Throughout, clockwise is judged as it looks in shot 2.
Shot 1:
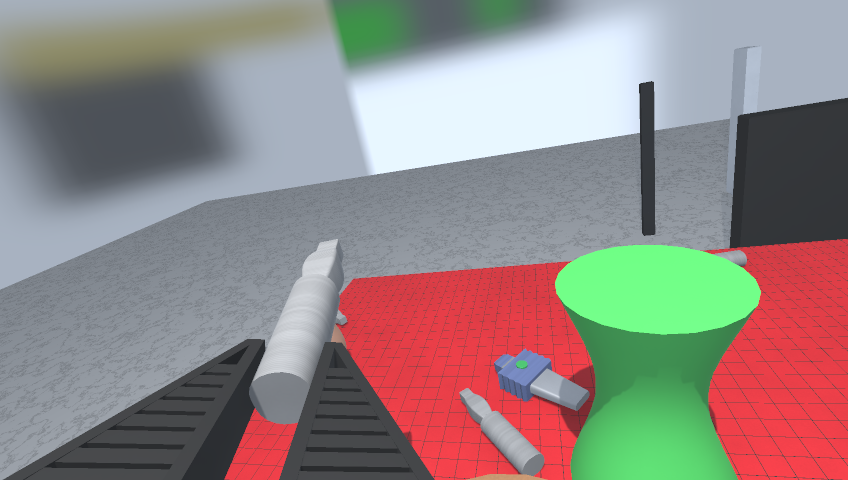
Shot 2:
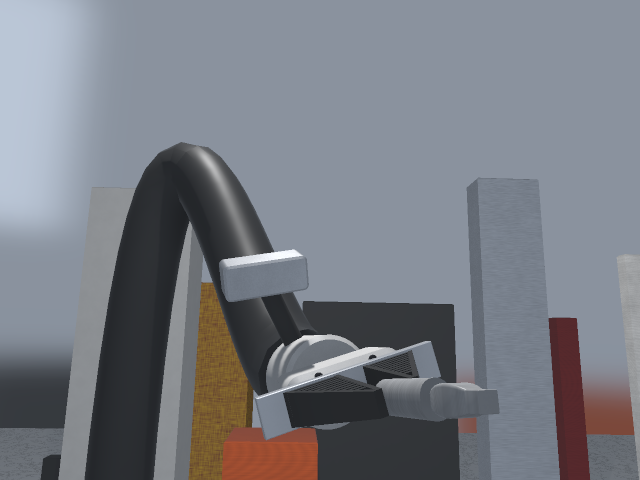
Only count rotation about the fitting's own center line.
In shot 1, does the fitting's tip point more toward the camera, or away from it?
Away
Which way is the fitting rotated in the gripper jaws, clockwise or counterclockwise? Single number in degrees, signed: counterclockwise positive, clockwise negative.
-16
